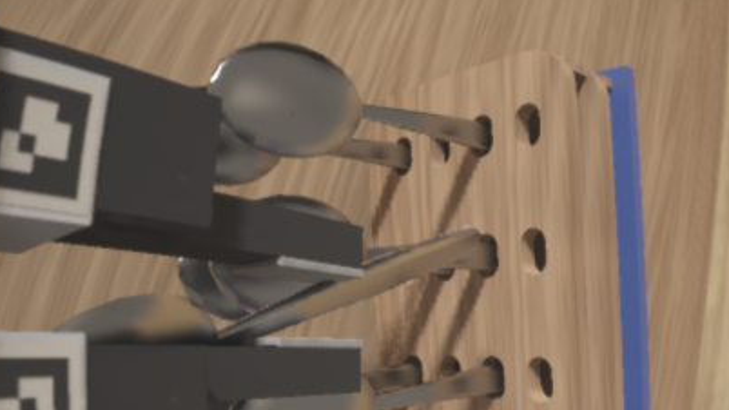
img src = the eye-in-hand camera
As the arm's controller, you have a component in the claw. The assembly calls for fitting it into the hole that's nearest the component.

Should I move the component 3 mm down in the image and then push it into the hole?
No. Tilt the component's back end 12° up in the image and 11° away from the camera, pivoting on its leading end. Twist it 32° counterclockwise, as seen from its back end. Then make that move, and push it straight in.

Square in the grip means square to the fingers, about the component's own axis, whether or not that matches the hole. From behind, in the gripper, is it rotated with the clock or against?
with

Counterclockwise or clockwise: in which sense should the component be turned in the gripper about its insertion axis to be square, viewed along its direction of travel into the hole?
Counterclockwise
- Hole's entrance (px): x=533, y=251
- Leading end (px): x=474, y=238
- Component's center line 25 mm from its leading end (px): x=418, y=260
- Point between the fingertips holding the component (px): x=337, y=310
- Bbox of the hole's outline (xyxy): [520, 227, 546, 274]
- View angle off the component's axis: 31°
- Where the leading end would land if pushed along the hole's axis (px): x=534, y=241
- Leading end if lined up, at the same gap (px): x=474, y=249
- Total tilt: 16°
